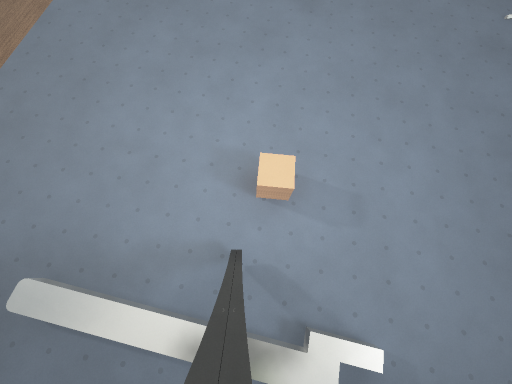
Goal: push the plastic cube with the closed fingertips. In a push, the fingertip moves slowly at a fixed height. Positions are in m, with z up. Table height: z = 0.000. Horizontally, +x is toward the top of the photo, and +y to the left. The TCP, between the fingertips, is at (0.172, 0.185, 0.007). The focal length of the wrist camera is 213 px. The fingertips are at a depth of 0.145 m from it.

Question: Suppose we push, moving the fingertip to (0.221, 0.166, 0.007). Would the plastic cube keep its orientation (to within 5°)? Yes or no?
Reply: No

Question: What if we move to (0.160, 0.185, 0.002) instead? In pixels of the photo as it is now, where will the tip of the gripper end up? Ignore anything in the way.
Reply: (236, 273)
